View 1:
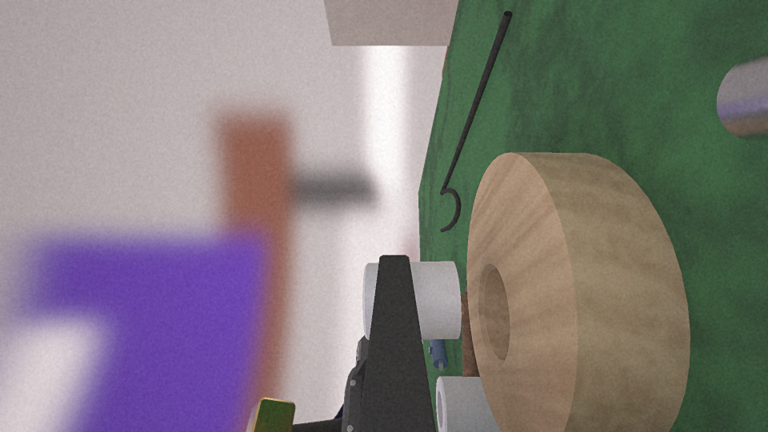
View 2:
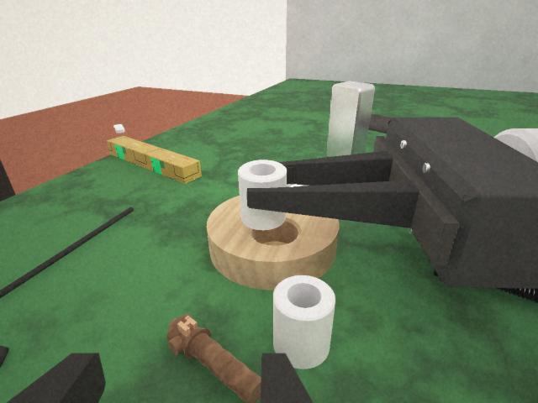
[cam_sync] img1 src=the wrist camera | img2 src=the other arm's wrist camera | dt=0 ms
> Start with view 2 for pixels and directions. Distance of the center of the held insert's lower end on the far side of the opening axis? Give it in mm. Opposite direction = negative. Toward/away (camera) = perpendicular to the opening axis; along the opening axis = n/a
-3
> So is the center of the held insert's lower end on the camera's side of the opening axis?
yes
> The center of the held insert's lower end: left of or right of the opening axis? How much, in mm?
left, 7 mm
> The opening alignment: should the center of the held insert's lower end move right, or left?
right
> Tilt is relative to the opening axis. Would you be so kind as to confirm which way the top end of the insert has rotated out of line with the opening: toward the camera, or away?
Toward
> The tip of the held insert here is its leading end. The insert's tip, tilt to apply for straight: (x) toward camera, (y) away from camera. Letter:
x
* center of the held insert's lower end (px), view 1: [454, 299]
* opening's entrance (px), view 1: [491, 312]
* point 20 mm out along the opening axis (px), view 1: [431, 312]
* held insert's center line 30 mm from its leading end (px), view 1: [369, 300]
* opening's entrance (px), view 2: [274, 229]
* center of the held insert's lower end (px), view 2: [263, 216]
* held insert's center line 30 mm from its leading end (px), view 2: [262, 171]
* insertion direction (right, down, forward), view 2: [0.01, 0.87, 0.50]
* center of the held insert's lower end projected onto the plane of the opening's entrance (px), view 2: [263, 232]
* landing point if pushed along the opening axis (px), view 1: [485, 299]
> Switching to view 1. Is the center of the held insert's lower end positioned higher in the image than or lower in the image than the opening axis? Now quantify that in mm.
higher, 4 mm
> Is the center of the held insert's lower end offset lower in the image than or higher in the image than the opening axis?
higher
